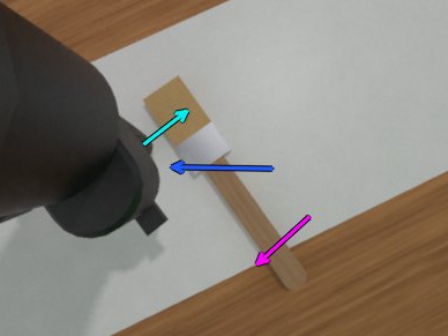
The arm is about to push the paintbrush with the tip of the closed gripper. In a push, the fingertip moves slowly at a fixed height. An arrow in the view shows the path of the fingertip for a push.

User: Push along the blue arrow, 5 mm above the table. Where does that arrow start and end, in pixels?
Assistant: From [271, 168] to [172, 167]

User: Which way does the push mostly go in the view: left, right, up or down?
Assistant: left

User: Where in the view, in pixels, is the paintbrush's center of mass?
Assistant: [219, 169]

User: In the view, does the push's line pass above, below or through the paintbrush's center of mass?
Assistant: Through it

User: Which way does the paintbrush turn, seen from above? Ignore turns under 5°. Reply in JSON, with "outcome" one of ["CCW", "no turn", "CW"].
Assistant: {"outcome": "no turn"}
